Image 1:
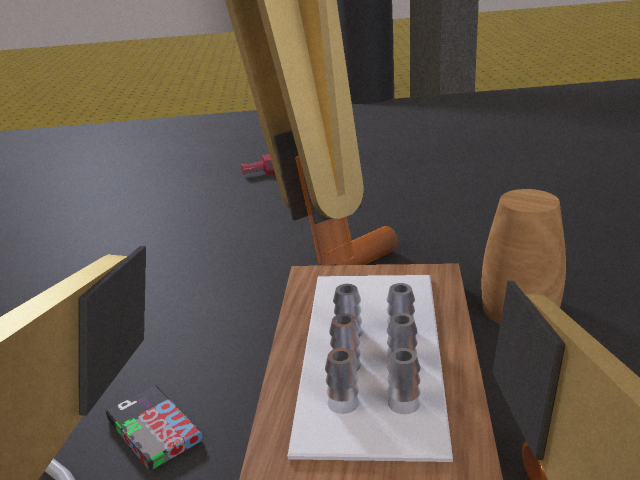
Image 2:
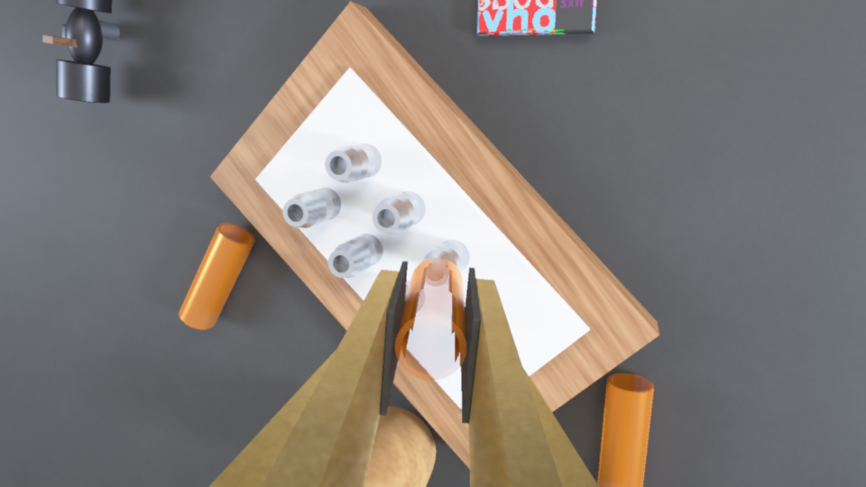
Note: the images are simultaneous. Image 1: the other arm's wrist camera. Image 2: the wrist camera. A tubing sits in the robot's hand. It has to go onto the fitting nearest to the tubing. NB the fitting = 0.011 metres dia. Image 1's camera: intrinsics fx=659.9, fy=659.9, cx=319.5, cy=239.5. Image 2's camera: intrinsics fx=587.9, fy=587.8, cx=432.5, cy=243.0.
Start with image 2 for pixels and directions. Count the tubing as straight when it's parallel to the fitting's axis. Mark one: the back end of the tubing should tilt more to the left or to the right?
left

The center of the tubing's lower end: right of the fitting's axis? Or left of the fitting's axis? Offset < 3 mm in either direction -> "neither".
Right

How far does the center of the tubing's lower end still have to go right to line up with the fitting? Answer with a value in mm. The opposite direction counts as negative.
-4.3

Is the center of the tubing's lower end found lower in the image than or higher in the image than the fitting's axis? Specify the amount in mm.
Higher, 0.4 mm

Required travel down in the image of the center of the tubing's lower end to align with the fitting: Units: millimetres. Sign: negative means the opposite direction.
+0.4

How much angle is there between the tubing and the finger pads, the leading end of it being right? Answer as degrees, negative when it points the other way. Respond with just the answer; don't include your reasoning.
0

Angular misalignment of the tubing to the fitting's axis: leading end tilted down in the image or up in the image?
Up
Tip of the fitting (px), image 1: (346, 289)
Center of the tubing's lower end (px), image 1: (336, 258)
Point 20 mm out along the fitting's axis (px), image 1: (344, 243)
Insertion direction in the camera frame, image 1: [0.07, 0.89, 0.46]
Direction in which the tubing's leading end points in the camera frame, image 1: [0.21, 0.95, 0.25]
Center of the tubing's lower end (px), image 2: (436, 283)
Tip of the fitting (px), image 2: (434, 272)
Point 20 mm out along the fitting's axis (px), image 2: (411, 291)
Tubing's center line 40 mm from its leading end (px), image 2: (431, 345)
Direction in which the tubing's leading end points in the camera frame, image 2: [0.04, -0.24, 0.97]
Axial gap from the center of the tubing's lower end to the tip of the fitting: 12.2 mm
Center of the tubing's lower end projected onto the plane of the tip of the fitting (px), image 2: (449, 271)
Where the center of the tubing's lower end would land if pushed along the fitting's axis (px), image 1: (338, 285)
